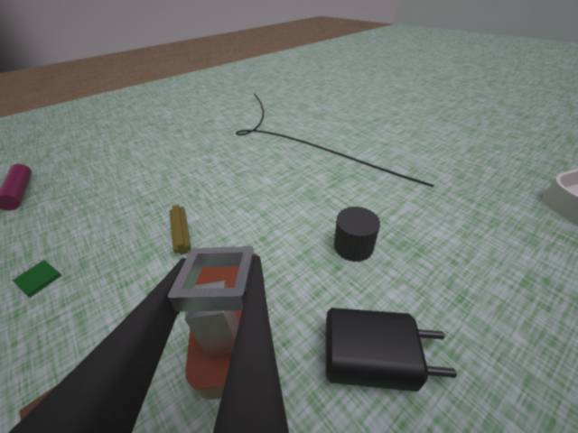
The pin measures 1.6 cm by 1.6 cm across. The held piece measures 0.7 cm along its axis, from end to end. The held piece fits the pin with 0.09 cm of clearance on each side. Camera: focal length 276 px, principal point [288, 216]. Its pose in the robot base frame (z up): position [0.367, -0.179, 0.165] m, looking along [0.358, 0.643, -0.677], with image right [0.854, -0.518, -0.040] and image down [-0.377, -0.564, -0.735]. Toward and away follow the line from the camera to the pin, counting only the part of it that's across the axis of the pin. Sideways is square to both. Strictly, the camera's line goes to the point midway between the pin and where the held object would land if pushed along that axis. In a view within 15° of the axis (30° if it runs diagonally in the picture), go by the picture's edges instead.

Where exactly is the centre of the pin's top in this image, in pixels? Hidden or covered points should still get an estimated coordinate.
[204, 296]

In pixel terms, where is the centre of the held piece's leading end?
[218, 283]

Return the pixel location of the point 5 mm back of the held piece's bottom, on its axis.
[215, 273]

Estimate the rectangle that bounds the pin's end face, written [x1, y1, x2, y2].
[188, 282, 218, 311]

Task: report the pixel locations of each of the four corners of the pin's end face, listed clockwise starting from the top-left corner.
[191, 286], [218, 282], [217, 306], [188, 311]

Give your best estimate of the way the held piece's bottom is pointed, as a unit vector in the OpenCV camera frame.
[0.07, 0.84, 0.54]

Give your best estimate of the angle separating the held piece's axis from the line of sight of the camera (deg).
47 degrees

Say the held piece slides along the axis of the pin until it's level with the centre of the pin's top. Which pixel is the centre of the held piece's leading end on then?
[228, 308]

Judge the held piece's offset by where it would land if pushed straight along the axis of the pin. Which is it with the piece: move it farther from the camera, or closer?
Move it farther from the camera, 11 mm.

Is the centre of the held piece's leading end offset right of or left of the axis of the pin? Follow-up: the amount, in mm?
Right, 7 mm

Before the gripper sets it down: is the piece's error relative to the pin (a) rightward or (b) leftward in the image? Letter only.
a

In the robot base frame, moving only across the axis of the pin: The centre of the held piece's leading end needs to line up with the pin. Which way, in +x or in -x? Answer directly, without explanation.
-x

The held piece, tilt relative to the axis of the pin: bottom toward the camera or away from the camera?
Toward

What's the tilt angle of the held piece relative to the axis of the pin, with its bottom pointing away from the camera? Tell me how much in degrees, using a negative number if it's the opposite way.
-9

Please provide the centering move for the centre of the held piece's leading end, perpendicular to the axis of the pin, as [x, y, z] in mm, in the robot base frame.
[-6.5, 10.9, 0.0]

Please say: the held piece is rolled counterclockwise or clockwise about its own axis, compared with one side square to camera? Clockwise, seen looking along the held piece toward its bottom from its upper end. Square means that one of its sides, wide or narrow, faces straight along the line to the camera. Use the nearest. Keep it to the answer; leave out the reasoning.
Clockwise

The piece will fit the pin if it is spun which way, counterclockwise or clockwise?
counterclockwise

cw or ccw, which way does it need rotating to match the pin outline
ccw

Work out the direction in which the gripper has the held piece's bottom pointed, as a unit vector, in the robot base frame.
[-0.06, -0.16, -0.98]

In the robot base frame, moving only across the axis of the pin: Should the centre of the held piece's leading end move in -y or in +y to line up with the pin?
+y

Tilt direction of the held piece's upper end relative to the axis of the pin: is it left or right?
Right

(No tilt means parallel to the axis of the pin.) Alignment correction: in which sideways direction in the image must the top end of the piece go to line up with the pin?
Left

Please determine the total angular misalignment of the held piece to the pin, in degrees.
10 degrees
